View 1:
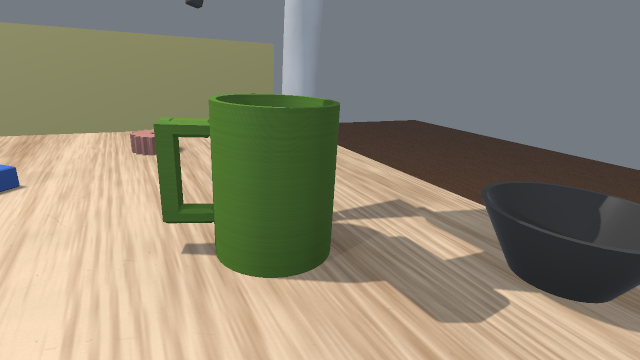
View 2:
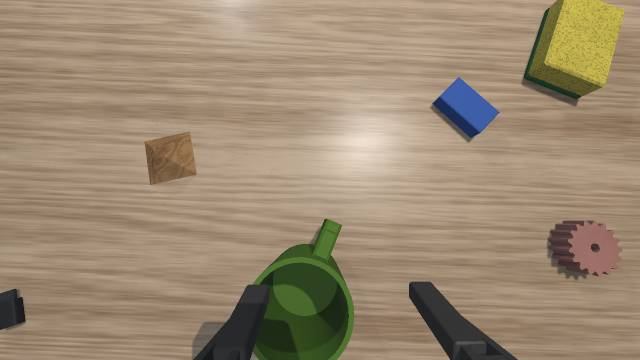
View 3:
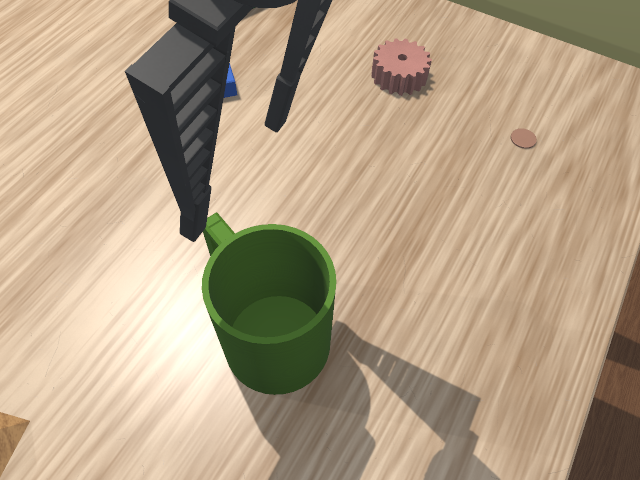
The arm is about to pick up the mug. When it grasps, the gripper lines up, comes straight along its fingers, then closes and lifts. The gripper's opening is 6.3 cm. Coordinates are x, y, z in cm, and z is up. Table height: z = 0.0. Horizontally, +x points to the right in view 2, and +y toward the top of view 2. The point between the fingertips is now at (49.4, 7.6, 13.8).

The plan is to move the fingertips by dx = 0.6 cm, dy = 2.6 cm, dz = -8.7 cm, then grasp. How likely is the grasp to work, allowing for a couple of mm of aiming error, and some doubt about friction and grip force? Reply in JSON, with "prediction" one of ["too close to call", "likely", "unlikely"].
{"prediction": "likely"}

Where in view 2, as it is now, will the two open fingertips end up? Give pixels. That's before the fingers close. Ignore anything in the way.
(297, 227) and (374, 226)

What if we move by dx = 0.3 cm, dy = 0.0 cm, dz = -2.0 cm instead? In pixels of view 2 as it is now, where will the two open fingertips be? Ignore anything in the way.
(281, 281) and (399, 279)

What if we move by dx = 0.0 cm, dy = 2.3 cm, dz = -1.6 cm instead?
(276, 236) and (394, 234)

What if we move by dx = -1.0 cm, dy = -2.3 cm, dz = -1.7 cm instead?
(255, 331) and (380, 328)
